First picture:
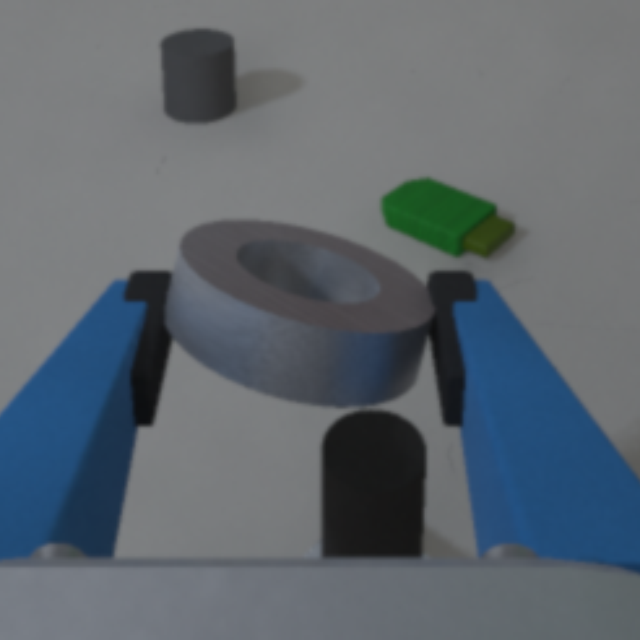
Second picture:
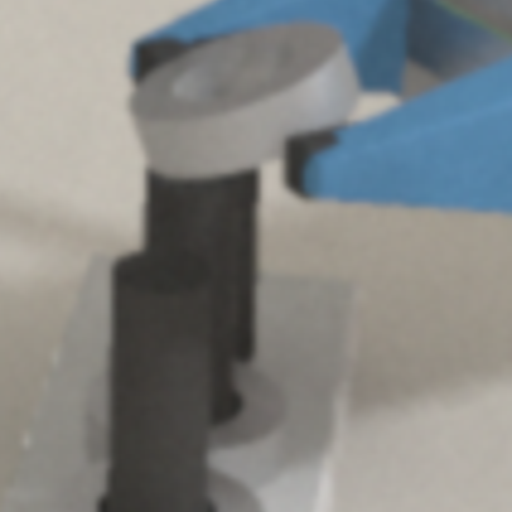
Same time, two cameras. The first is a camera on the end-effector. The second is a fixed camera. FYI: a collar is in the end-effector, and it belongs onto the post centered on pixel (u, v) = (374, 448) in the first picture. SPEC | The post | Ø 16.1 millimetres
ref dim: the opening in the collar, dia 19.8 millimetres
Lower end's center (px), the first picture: (291, 336)
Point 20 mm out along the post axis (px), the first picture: (376, 340)
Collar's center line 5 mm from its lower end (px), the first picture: (300, 301)
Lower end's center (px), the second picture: (253, 127)
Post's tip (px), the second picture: (162, 270)
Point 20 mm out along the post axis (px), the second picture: (164, 153)
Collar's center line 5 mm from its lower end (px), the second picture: (243, 97)
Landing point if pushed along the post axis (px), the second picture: (249, 290)
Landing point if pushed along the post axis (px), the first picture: (293, 494)
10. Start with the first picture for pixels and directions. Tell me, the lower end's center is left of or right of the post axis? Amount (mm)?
Left, 12 mm
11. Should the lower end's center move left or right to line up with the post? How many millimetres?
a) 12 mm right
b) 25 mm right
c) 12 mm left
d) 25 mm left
a
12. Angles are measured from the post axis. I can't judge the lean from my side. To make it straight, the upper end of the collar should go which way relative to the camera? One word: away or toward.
toward
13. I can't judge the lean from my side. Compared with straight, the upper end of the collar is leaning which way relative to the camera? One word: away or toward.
away
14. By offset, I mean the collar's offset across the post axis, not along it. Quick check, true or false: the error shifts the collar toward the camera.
True
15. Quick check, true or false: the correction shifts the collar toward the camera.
False
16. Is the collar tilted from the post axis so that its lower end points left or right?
Left
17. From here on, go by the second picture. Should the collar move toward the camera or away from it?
away
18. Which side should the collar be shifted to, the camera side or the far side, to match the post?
The far side, 5 mm.
